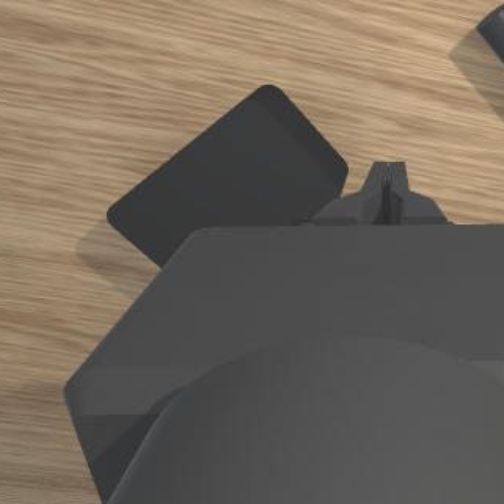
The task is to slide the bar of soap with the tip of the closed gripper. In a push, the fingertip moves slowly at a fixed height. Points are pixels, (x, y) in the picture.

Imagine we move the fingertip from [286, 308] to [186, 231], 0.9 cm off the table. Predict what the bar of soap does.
It slides, and turns clockwise by about 35° (seen from above).
